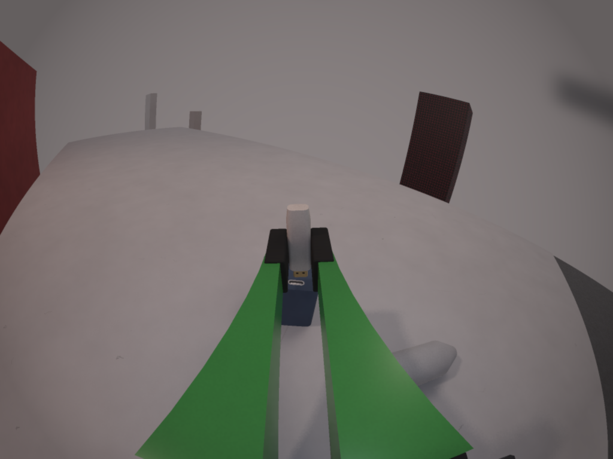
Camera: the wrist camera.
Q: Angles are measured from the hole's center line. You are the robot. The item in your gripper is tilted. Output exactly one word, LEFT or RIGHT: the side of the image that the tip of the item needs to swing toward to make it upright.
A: LEFT
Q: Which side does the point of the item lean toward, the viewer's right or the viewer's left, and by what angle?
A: The viewer's right, 8.5°
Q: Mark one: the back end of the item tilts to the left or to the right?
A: left
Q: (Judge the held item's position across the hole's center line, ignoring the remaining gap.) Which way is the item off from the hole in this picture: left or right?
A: right
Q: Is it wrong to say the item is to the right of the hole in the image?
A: No
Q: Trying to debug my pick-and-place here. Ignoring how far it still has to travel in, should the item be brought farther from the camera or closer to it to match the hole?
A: Farther
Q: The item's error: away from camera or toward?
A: Toward the camera.
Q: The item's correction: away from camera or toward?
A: Away from the camera.
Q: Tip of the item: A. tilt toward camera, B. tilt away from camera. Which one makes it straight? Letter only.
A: A
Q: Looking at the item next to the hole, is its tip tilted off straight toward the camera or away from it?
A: Its tip is tilted off away from the camera.
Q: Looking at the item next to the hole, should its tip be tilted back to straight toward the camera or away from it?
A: Its tip should be tilted back toward the camera.
